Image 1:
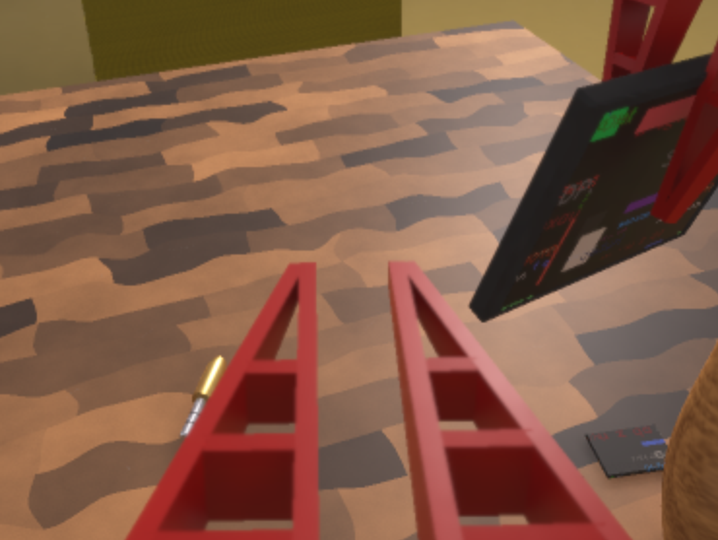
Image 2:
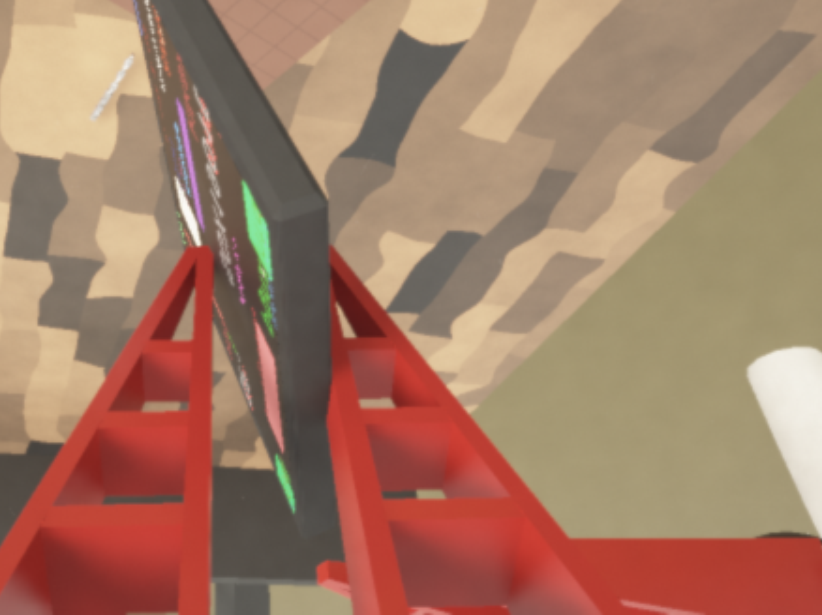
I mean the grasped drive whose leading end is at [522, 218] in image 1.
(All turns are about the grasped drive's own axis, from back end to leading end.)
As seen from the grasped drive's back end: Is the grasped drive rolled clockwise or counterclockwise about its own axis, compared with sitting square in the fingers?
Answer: Counterclockwise
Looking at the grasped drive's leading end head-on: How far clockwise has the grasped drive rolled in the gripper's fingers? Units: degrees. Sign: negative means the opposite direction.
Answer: +19
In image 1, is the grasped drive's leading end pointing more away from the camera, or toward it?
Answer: Toward
